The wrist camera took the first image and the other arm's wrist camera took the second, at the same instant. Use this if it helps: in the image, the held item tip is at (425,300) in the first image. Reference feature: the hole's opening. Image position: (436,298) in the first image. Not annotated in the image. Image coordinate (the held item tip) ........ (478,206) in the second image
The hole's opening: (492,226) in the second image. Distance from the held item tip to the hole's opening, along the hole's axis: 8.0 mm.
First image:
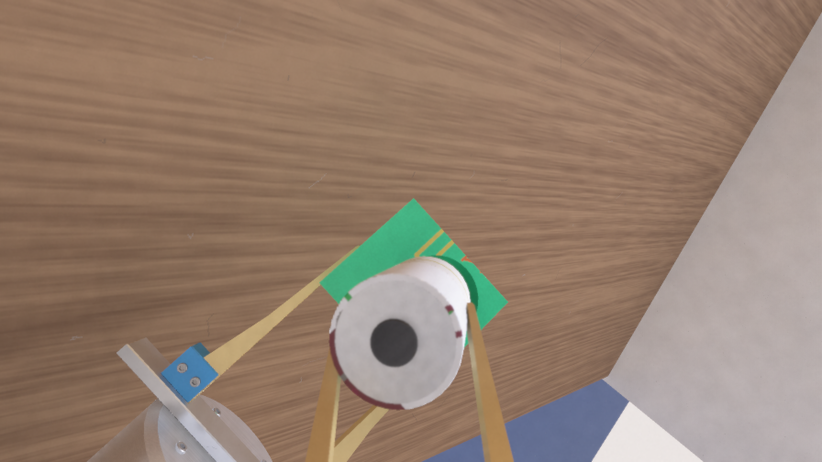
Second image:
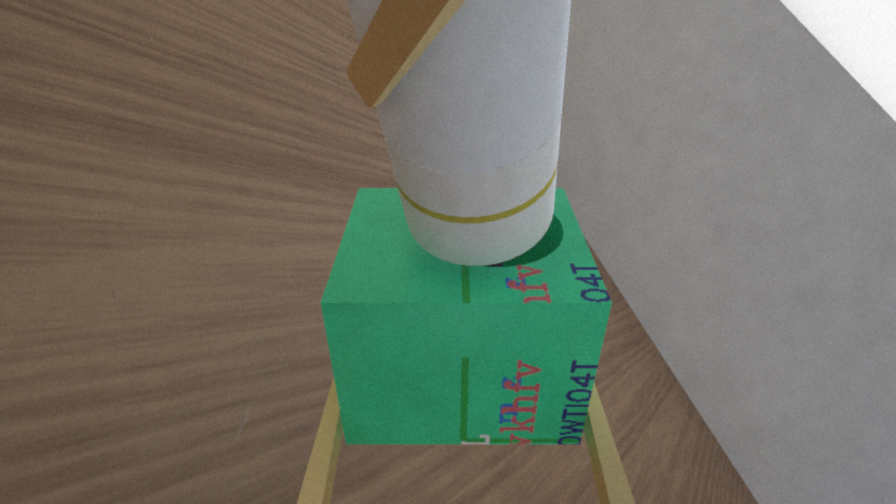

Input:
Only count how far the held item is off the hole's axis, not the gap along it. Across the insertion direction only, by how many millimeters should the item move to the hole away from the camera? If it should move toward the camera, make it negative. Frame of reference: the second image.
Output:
+5.1 mm
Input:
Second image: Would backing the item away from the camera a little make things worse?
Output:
No
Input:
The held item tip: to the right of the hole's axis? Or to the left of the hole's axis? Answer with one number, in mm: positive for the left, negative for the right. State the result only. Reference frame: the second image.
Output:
3.3
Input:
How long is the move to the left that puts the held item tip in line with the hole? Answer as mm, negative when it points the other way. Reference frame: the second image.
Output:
-3.3
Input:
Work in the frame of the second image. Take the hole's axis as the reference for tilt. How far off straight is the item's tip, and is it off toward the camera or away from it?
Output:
20°, away from the camera
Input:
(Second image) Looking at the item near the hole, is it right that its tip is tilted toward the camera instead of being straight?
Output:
No
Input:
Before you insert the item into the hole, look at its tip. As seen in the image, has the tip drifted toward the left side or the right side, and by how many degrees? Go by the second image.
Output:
The right side, 5 degrees
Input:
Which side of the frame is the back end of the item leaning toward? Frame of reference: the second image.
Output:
Left
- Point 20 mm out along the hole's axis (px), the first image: (449,299)
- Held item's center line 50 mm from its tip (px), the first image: (402,331)
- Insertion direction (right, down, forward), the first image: [-0.17, 0.15, 0.97]
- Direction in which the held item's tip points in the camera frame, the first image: [0.15, 0.00, 0.99]
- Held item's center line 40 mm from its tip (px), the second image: (463,42)
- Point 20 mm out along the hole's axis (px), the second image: (496,148)
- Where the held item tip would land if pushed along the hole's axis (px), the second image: (477,236)
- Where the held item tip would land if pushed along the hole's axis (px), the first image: (421,300)
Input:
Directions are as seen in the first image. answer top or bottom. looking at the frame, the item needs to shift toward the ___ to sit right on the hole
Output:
top
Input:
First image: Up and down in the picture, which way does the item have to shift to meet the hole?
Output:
Up
